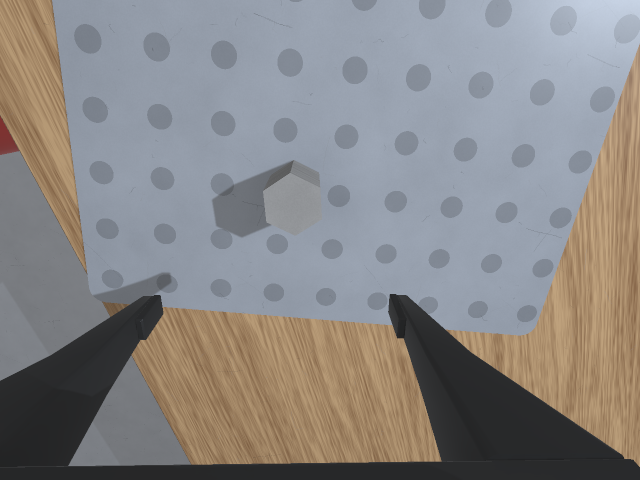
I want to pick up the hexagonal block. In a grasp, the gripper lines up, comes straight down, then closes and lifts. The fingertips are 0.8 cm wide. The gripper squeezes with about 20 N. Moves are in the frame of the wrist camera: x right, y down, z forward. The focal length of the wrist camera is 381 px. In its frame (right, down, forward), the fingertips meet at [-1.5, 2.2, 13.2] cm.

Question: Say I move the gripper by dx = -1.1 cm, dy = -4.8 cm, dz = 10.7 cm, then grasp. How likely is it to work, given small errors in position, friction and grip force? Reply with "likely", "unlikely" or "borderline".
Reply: likely

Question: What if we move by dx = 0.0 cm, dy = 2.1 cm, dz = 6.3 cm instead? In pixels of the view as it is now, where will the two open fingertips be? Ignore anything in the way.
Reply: [213, 324] and [366, 323]

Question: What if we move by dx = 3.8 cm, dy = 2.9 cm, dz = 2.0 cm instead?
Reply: [280, 369] and [475, 368]

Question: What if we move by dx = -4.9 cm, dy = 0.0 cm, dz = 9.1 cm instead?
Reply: [143, 277] and [277, 277]

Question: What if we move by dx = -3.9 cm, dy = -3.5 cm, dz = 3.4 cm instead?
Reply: [104, 209] and [285, 210]
